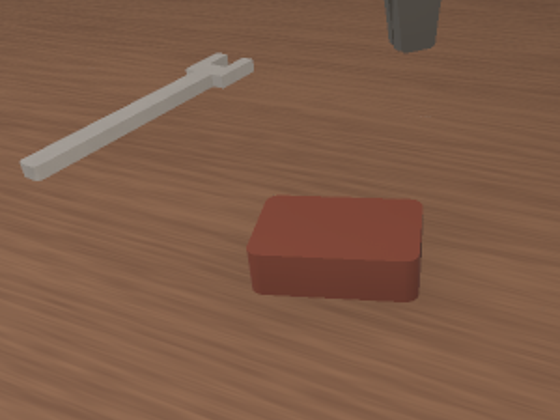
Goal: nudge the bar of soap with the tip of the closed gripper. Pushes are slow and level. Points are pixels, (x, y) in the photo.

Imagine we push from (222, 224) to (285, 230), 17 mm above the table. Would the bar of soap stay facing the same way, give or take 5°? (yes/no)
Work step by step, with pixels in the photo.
In the photo, it goes mostly right.
The center of mass is at (338, 245). Projected to the push's height, it's at (338, 236).
The push's line passes through the center of mass.
Pushing right, through the center of mass, slides it with almost no turn.
Answer: yes
